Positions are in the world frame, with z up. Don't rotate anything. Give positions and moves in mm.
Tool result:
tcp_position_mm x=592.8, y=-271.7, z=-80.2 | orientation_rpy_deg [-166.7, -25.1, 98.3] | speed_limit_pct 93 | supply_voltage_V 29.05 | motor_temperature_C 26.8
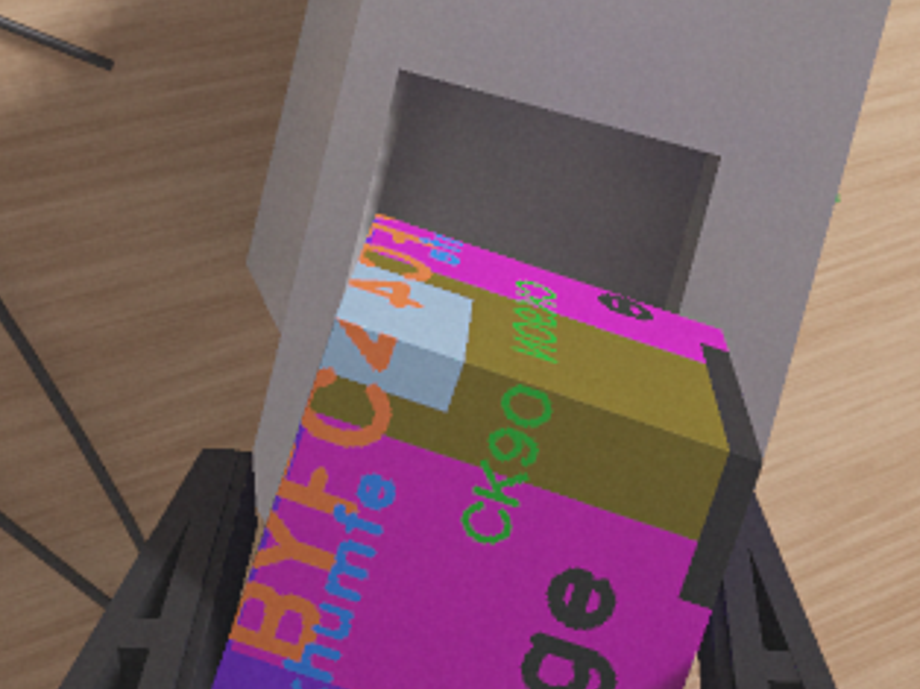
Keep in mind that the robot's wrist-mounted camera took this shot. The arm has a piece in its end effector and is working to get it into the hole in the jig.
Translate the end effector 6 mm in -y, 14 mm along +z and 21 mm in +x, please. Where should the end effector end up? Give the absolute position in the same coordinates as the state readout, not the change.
x=613.8, y=-277.7, z=-66.2
